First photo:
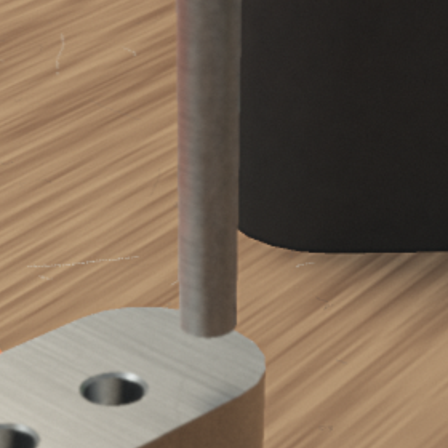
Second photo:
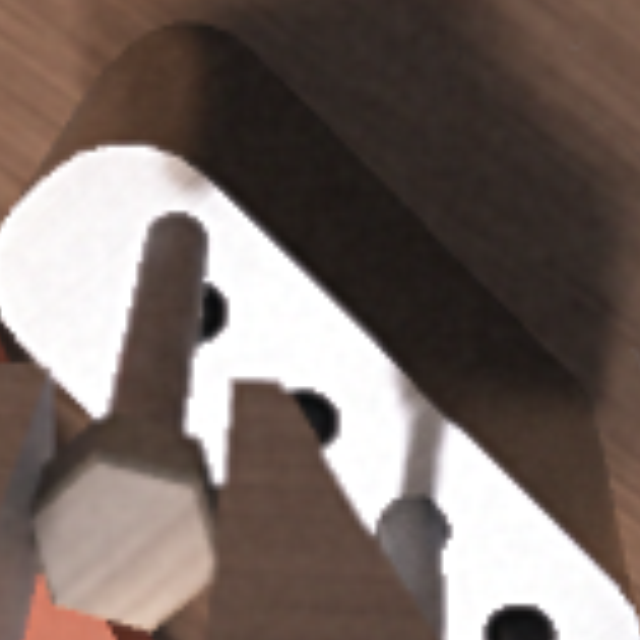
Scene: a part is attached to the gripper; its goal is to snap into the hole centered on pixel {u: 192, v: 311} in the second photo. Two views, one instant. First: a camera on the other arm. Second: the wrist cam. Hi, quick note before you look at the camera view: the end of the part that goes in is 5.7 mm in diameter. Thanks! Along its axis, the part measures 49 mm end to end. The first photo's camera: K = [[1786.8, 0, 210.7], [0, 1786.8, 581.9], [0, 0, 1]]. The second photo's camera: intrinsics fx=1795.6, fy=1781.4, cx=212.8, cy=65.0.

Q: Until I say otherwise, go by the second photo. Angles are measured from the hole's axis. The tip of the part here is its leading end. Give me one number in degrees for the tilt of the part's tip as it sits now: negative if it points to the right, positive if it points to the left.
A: +4°

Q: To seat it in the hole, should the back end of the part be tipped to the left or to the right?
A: left

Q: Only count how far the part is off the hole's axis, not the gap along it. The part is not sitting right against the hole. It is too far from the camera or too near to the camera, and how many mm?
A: Too near to the camera, by 9 mm.

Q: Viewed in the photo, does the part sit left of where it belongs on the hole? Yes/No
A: Yes

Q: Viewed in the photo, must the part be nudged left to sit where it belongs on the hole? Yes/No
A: No
